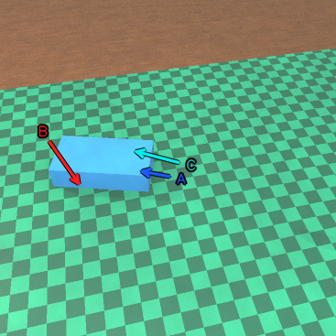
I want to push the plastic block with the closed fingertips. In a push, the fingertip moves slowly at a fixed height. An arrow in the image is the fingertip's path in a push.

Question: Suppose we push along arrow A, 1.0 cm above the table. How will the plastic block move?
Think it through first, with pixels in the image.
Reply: The push goes from [169, 176] to [142, 171].
In the image, it goes mostly left.
The center of mass is at [104, 162].
The push's line passes through the center of mass.
Pushing left, through the center of mass, slides it with almost no turn.
Answer: It slides along with almost no turn.
